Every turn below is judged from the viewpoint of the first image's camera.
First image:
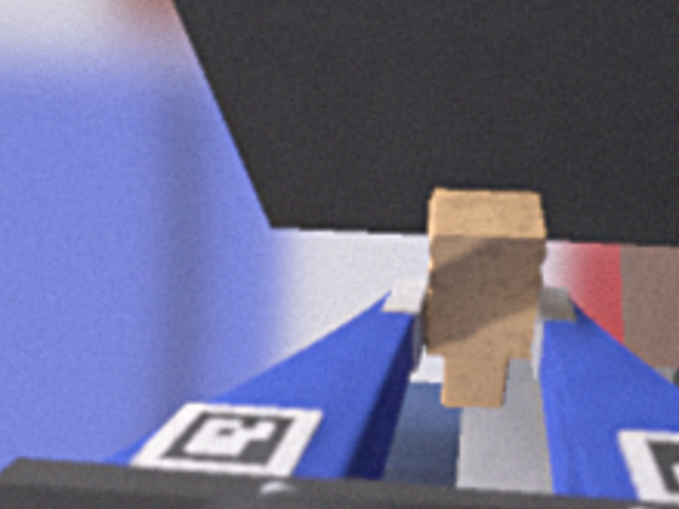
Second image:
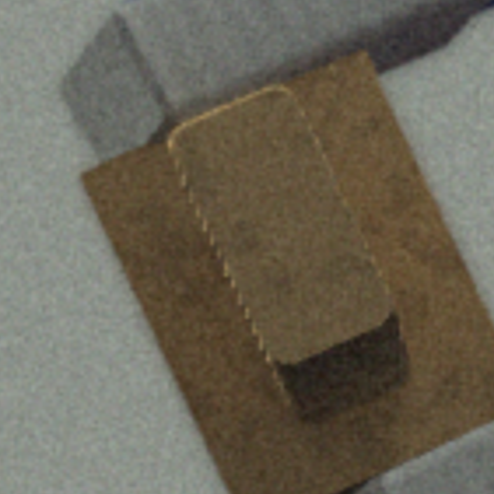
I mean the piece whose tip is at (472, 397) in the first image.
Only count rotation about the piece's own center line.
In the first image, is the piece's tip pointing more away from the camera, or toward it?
away
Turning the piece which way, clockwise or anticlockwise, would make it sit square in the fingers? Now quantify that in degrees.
clockwise, 4°
